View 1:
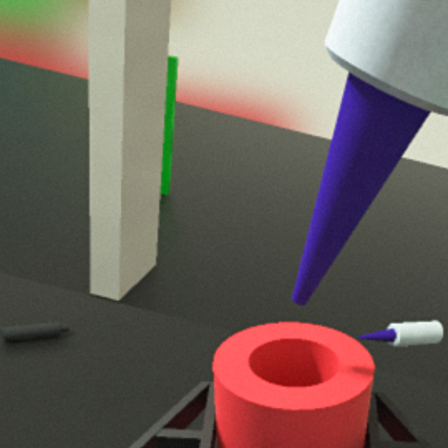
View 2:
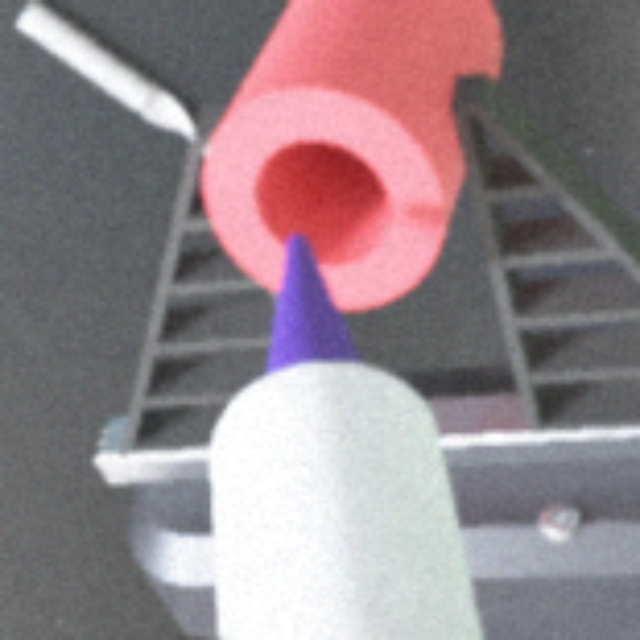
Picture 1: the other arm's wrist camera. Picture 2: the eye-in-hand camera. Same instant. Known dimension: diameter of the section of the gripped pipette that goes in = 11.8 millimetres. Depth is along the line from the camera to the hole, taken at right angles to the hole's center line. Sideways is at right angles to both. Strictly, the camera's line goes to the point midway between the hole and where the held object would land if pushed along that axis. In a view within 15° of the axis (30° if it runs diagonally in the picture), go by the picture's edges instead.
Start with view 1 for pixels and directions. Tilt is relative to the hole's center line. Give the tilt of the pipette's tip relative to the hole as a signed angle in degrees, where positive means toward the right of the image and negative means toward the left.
-19°
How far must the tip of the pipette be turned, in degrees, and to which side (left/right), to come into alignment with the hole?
19 degrees, right
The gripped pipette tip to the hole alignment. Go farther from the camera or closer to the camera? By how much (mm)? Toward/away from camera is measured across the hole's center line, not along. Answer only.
1.6 mm closer
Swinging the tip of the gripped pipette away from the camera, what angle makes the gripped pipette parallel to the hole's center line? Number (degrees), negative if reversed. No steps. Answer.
-2
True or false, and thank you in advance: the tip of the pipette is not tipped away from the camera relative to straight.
False
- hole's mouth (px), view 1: x=294, y=361
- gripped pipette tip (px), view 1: x=298, y=301
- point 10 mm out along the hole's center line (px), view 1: x=296, y=306
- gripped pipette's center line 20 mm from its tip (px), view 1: x=351, y=181
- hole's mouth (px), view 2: x=322, y=204
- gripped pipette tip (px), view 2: x=298, y=243
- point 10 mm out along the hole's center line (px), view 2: x=299, y=256
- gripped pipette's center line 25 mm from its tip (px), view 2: x=318, y=392
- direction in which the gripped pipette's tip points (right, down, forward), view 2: [-0.12, -0.71, 0.69]
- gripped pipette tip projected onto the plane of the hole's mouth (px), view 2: x=322, y=191
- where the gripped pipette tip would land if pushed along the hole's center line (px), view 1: x=296, y=356
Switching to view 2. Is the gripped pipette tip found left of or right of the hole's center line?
left
